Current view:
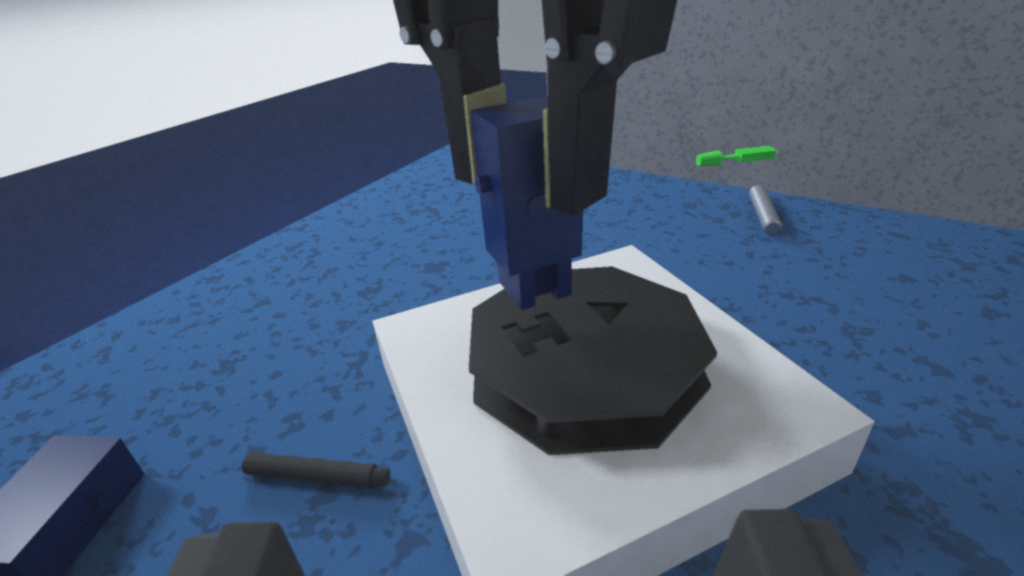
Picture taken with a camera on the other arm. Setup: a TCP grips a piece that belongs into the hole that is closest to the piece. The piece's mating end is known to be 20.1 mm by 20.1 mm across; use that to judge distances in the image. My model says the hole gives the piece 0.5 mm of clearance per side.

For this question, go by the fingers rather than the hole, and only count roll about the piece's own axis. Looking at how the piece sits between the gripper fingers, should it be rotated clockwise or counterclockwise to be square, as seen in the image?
Counterclockwise
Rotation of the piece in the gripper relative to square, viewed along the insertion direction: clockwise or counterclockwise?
Clockwise
